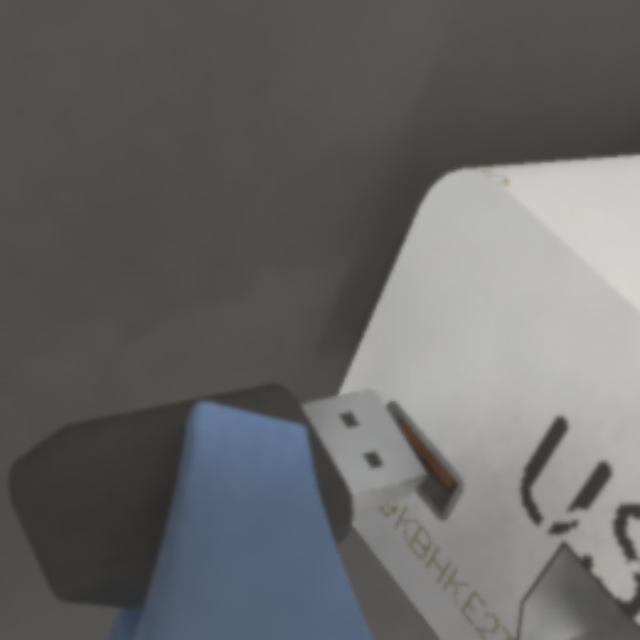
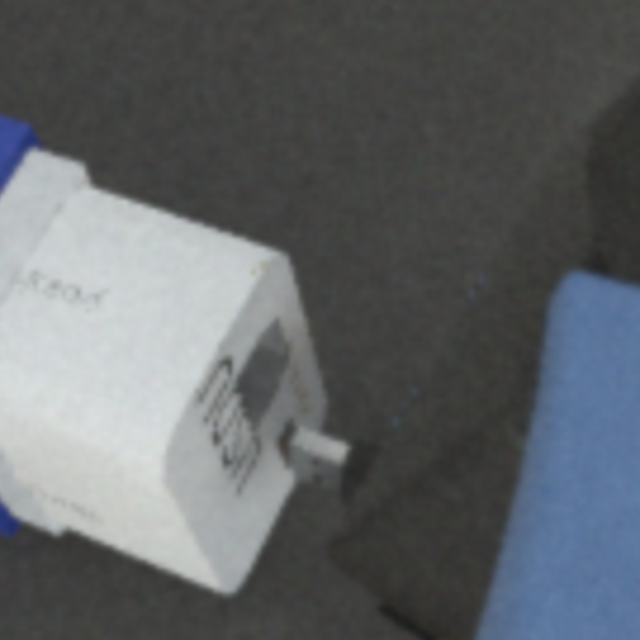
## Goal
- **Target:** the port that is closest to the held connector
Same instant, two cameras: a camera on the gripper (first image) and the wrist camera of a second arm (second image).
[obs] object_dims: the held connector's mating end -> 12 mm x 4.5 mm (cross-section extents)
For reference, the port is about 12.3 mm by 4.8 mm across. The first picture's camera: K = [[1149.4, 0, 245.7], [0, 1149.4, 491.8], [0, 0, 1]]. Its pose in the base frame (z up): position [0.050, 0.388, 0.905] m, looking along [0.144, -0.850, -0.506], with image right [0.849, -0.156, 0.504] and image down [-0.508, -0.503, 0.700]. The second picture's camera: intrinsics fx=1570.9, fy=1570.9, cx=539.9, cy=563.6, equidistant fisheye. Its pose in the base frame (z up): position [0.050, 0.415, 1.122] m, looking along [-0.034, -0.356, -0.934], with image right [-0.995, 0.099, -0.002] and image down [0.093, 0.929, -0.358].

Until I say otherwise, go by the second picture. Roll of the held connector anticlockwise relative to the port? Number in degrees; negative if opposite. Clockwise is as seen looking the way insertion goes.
-11
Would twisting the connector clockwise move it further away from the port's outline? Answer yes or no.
Yes
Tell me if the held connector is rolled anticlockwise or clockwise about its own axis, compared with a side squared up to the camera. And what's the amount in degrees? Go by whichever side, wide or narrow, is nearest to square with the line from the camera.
Can't tell exactly from this view: probably between 59° clockwise and 23° clockwise. I'd look again from closer, or from another side.
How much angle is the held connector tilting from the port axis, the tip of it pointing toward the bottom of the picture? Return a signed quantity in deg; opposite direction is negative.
0
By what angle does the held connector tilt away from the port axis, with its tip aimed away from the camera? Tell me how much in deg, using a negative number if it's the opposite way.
0
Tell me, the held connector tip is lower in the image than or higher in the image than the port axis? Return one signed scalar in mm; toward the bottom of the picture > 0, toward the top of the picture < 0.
+1.1
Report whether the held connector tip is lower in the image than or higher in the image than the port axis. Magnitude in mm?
1.1 mm lower
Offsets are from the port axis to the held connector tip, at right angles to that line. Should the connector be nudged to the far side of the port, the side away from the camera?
No
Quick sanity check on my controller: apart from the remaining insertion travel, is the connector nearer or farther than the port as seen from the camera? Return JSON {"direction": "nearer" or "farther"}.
{"direction": "farther"}
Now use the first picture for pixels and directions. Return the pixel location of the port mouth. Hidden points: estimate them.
[417, 460]
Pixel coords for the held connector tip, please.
[392, 441]
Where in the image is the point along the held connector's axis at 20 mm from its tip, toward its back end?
[242, 479]
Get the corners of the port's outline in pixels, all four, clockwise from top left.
[392, 406], [459, 484], [442, 514], [377, 437]
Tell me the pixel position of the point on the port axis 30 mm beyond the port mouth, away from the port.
[183, 520]
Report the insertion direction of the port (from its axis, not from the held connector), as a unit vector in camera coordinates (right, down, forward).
[0.82, -0.21, 0.53]
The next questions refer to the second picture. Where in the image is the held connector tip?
[296, 452]
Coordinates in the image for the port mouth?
[288, 443]
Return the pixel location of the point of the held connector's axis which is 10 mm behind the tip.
[341, 469]
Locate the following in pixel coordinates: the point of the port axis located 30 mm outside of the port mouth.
[428, 498]
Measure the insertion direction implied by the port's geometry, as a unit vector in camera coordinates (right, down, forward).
[-0.92, -0.36, 0.14]
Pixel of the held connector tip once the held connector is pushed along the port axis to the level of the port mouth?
[291, 450]
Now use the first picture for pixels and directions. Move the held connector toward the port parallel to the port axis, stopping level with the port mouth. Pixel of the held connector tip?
[399, 439]
